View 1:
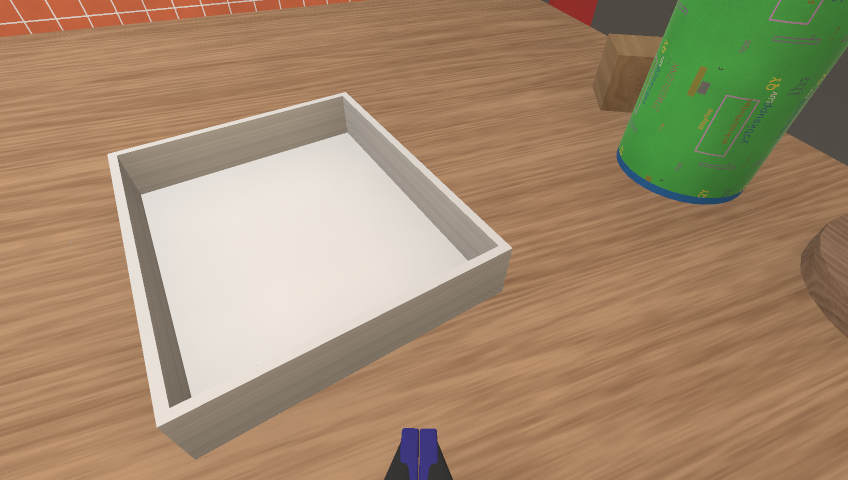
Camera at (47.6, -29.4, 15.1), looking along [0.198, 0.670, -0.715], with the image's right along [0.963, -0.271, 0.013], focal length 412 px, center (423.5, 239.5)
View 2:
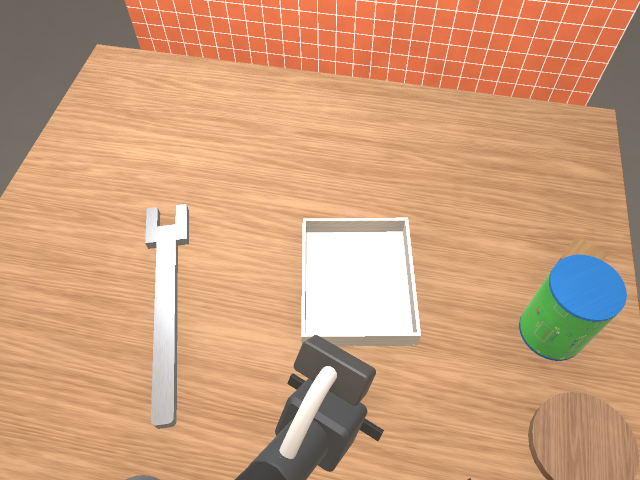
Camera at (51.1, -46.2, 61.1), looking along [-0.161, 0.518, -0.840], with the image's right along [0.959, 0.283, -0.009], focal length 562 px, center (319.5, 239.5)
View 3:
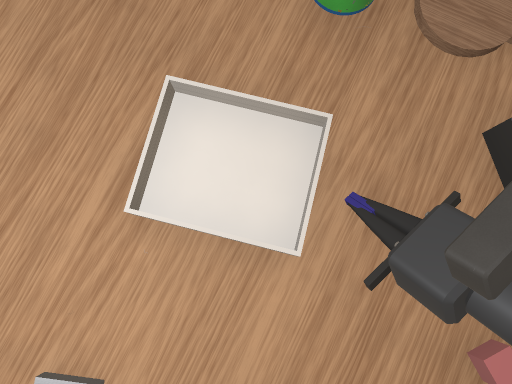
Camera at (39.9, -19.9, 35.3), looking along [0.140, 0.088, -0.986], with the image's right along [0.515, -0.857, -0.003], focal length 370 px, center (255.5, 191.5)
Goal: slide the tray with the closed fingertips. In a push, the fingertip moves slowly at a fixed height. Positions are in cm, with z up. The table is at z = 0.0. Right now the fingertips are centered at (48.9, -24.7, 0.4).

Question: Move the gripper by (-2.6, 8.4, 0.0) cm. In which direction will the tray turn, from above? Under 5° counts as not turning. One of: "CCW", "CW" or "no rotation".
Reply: no rotation
